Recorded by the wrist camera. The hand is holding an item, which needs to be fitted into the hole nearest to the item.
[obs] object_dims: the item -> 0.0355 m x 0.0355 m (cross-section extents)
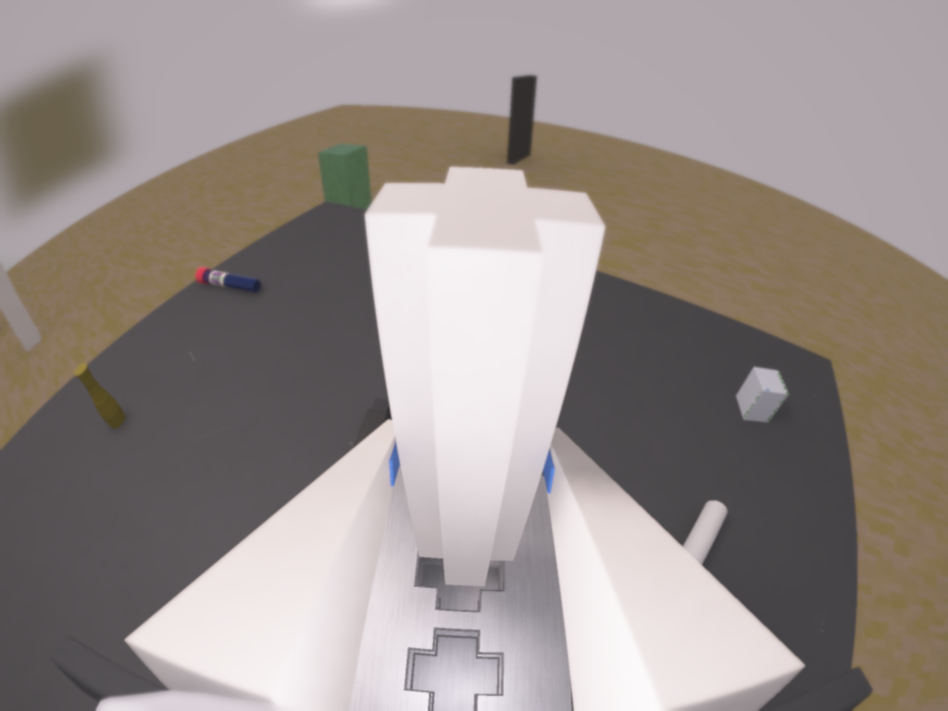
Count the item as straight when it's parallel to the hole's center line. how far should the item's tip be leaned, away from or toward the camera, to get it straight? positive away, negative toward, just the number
+1.6°

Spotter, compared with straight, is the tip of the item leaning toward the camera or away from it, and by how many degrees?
Toward the camera, 1.6°

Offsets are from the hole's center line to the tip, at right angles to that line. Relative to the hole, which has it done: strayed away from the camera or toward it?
toward

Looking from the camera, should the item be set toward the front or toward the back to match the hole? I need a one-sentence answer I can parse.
It should be set toward the back.

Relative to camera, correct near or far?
Far

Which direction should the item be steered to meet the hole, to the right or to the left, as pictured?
It should be steered to the left.
